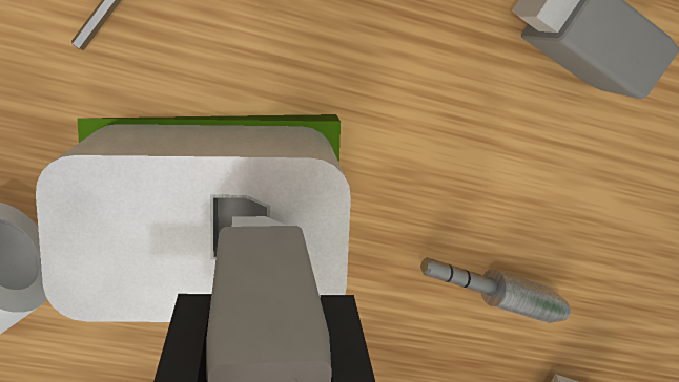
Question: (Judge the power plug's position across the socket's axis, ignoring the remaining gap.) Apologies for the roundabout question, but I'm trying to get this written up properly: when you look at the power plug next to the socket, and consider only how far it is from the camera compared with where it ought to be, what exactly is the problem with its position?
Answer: It's too far from the camera
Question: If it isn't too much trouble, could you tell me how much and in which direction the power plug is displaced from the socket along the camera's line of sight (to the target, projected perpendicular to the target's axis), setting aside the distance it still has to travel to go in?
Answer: 3.2 mm away from the camera
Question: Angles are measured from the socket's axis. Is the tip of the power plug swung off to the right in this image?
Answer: No.
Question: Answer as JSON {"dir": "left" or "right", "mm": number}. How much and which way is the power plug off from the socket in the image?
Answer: {"dir": "right", "mm": 5.5}
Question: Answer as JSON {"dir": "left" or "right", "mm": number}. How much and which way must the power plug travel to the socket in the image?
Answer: {"dir": "left", "mm": 5.5}
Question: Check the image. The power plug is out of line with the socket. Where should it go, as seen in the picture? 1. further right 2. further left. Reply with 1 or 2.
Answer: 2
